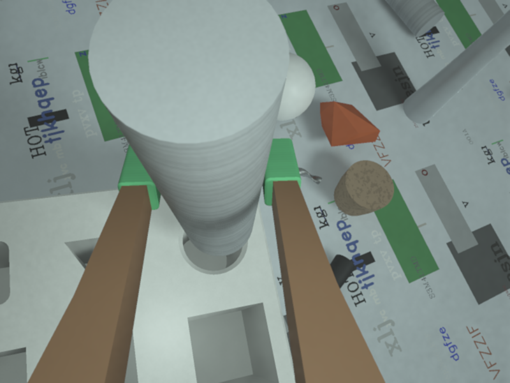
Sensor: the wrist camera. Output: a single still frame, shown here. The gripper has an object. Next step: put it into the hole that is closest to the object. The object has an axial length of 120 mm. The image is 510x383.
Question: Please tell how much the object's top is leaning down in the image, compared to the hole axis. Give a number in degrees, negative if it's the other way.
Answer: 4
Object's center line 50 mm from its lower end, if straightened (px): (241, 179)
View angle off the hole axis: 15°
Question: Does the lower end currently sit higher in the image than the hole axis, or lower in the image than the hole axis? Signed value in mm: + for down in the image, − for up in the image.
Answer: -2.3
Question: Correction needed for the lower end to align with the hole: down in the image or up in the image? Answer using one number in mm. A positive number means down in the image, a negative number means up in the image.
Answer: 2.3
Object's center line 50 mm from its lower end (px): (213, 189)
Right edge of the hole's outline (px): (243, 240)
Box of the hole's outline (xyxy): [182, 210, 243, 270]
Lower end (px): (219, 222)
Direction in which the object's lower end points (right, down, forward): [-0.05, 0.27, 0.96]
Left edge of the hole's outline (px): (182, 237)
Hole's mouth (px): (213, 239)
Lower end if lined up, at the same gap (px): (220, 227)
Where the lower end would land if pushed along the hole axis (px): (213, 234)
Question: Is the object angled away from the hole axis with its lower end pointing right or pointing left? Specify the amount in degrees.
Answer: Right, 10°
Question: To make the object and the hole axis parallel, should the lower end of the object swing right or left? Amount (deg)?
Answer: Left, 10°
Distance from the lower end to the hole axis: 2.3 mm
